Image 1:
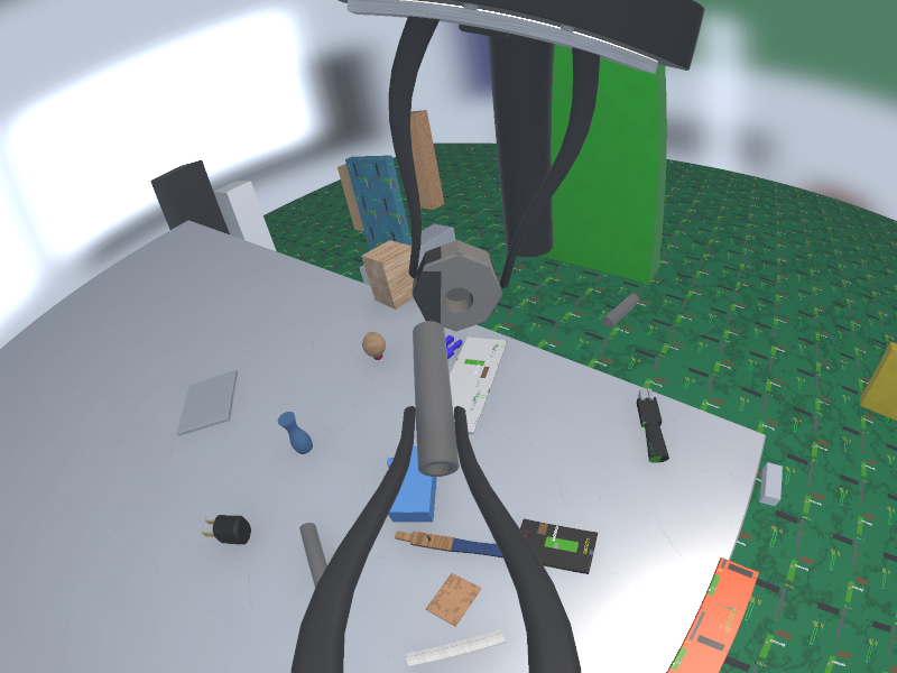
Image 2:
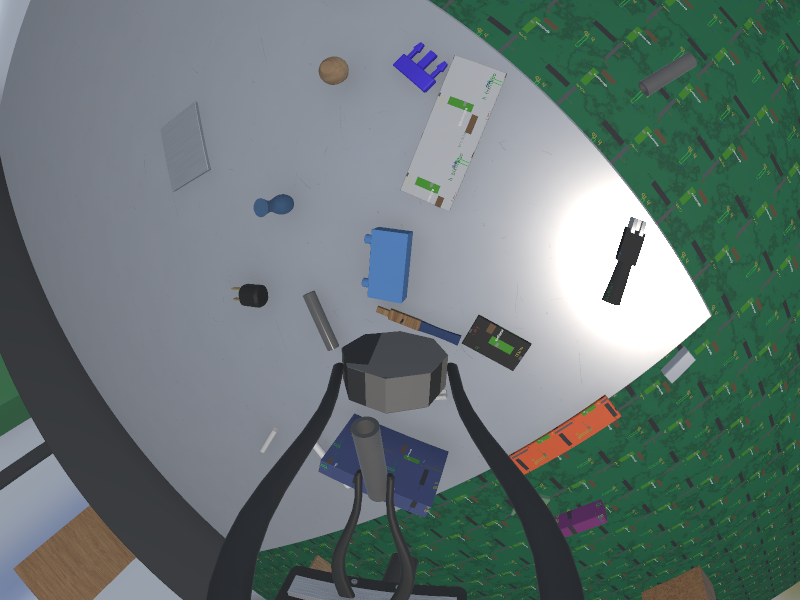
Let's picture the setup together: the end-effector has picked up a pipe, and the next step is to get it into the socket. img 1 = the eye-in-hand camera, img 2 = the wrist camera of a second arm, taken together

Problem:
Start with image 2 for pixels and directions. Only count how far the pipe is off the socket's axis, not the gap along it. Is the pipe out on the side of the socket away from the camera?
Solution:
Yes
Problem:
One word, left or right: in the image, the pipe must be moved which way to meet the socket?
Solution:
right
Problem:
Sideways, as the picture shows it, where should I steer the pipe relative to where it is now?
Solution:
Further right
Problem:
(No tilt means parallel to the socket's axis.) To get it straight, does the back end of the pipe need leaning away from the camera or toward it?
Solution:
Toward the camera
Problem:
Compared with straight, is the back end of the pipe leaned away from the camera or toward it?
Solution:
Away from the camera
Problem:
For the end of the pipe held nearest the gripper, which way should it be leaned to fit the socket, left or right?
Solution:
left
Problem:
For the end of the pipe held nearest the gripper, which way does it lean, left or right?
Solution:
right
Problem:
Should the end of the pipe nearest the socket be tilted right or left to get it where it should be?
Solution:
right
